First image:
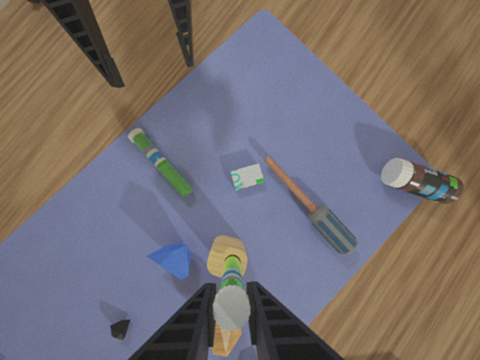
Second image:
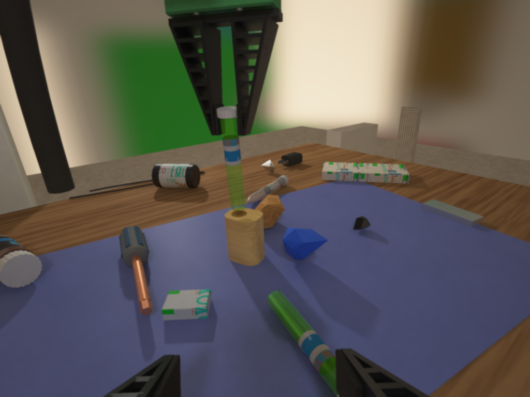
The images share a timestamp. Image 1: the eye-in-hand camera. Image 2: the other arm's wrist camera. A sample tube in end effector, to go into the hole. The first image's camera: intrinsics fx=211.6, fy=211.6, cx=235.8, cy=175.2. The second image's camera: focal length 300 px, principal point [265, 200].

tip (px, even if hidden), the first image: [232, 264]
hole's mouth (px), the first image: [232, 263]
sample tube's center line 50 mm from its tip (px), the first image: [232, 280]
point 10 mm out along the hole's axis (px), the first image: [232, 266]
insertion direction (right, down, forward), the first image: [-0.02, 0.09, 1.00]
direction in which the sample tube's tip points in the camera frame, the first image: [-0.01, 0.19, 0.98]
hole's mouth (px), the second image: [239, 213]
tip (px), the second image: [238, 207]
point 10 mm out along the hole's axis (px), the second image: [238, 204]
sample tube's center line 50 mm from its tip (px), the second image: [233, 159]
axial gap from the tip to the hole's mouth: 7.7 mm
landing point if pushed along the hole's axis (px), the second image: [239, 214]
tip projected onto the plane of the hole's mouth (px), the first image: [232, 261]
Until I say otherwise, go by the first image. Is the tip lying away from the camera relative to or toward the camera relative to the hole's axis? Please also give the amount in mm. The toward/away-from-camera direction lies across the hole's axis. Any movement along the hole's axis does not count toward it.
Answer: toward, 1.3 mm
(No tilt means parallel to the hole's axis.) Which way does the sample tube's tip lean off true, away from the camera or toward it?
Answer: Away
